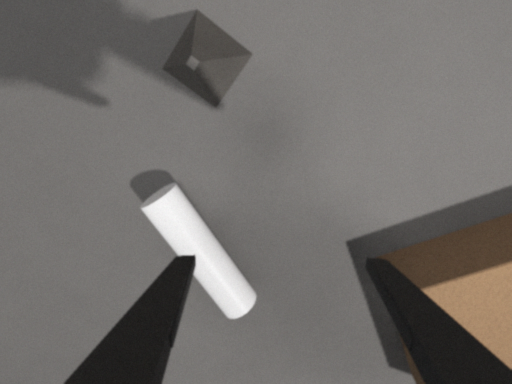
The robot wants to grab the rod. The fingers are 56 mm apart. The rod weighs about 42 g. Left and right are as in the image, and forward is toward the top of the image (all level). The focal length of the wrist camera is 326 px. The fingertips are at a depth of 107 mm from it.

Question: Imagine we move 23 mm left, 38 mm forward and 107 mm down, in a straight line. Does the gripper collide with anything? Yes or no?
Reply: Yes

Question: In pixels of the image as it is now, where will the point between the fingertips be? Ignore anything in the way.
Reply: (230, 101)
